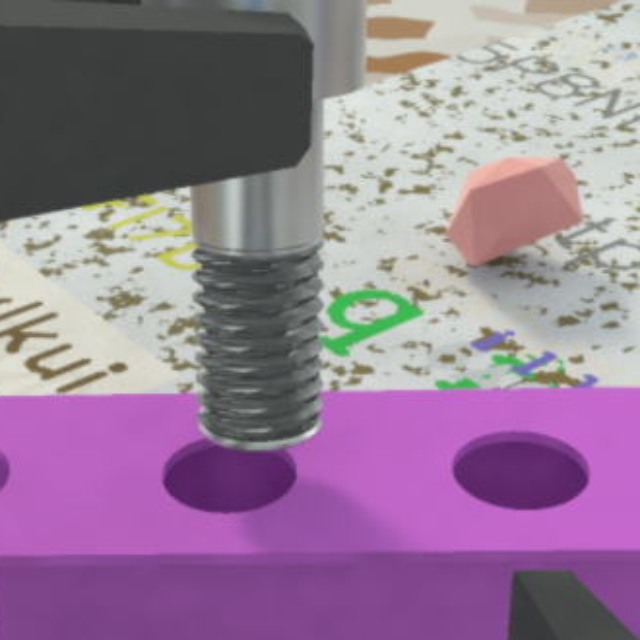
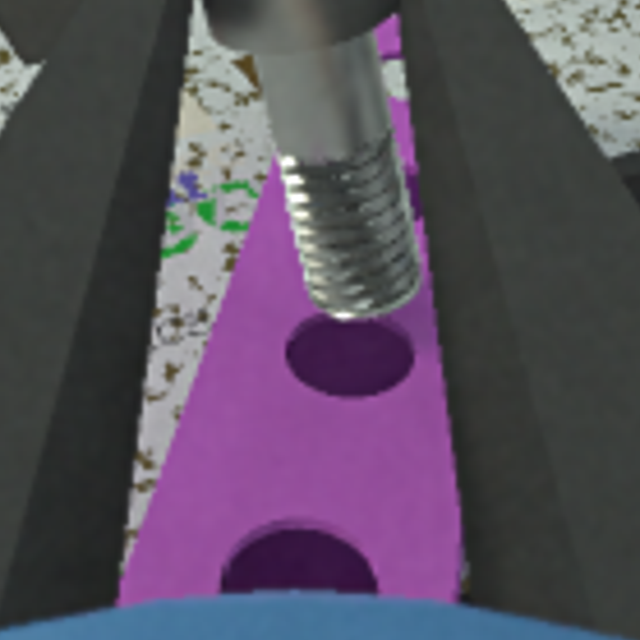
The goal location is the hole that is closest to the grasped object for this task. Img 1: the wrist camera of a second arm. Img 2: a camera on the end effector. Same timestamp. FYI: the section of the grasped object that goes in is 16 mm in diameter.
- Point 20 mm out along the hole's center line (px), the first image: [222, 337]
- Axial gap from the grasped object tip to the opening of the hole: 7.7 mm
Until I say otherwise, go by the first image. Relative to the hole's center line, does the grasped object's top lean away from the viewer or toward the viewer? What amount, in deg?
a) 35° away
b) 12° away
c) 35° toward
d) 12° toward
b
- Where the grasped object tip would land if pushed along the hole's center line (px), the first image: [261, 479]
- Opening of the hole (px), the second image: [349, 351]
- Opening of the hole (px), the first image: [229, 472]
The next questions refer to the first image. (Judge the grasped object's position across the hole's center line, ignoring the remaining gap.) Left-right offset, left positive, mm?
-4.2 mm
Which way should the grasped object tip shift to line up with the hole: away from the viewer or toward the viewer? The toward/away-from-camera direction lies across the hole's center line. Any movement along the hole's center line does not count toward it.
Away
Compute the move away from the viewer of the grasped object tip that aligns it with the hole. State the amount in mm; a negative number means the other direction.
1.8
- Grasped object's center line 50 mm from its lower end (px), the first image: [254, 5]
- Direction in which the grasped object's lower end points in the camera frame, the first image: [0.02, 0.88, 0.47]
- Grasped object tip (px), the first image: [260, 429]
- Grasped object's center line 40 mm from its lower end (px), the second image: [308, 20]
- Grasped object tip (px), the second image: [366, 285]
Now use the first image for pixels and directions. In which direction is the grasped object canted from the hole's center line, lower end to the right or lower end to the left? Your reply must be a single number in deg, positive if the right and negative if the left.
-1
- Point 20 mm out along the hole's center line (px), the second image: [352, 227]
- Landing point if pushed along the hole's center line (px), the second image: [365, 331]
